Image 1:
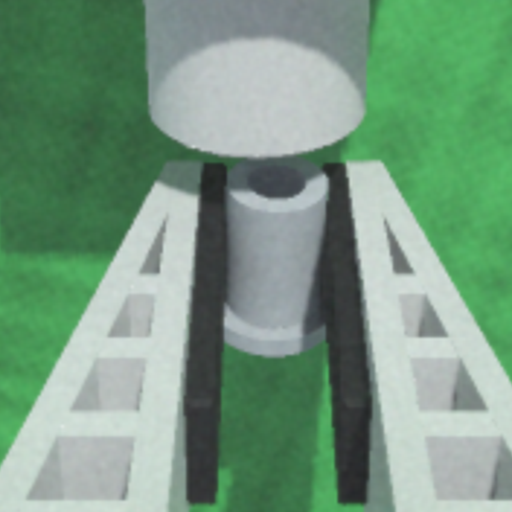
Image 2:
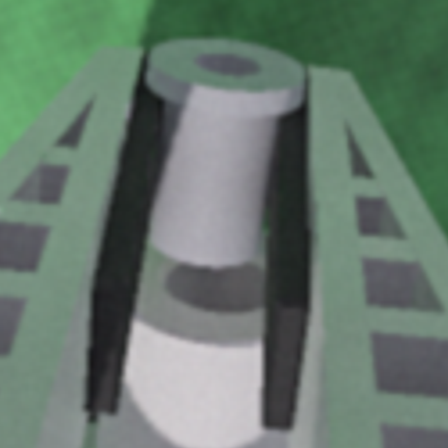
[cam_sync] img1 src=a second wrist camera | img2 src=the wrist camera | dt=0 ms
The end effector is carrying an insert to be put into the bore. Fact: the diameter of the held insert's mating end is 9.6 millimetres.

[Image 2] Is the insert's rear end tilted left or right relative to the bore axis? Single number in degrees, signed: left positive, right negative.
-1
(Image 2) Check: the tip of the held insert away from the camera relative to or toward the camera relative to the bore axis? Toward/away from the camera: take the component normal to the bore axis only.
Toward
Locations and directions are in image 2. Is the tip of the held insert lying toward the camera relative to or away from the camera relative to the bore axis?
Toward
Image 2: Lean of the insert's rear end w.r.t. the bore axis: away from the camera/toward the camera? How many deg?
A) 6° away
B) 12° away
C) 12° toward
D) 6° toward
A
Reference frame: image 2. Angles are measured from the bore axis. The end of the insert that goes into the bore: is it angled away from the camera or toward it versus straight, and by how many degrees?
Toward the camera, 6°
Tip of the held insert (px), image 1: (276, 182)
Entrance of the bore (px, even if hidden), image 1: (257, 108)
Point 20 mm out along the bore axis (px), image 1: (257, 282)
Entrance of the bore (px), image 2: (222, 278)
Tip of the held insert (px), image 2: (205, 240)
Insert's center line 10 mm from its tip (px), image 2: (219, 134)
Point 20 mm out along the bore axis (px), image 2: (243, 78)
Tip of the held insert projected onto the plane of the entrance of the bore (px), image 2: (199, 298)
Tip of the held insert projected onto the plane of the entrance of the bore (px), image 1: (277, 126)
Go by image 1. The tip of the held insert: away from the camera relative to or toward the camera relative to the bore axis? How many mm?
3.7 mm toward
